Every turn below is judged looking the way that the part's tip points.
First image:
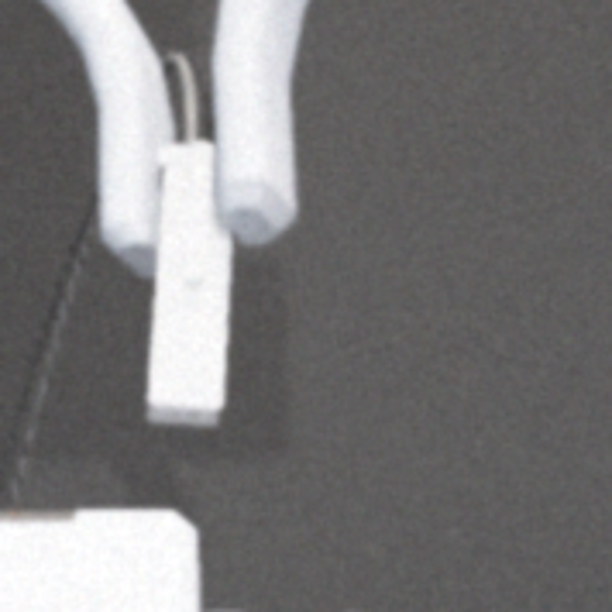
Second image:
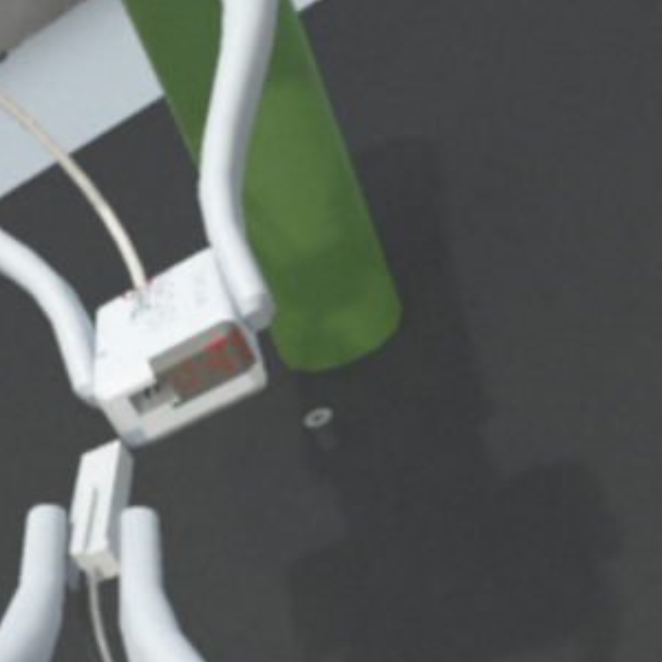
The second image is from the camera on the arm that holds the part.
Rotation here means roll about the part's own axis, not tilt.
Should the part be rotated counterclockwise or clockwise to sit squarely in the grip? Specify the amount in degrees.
Clockwise, 31°
